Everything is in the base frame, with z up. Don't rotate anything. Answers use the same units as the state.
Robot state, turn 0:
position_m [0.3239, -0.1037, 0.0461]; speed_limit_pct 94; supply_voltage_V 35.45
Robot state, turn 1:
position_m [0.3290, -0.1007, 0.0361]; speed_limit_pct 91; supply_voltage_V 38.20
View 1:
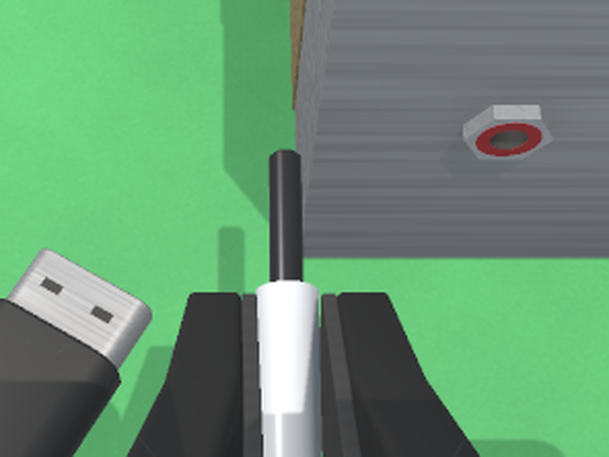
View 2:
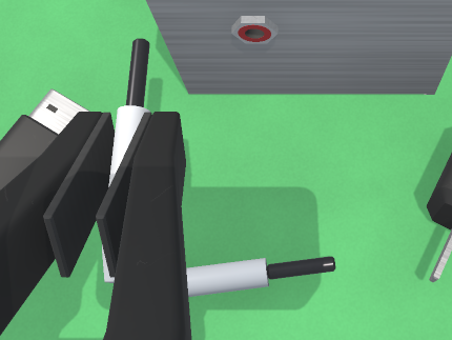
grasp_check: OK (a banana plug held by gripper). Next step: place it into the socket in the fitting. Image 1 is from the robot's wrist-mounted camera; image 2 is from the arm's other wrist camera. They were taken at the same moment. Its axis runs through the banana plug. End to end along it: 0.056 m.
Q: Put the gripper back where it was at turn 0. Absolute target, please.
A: [0.3239, -0.1037, 0.0461]
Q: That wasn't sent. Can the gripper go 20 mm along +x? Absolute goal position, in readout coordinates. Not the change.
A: [0.3490, -0.1007, 0.0361]
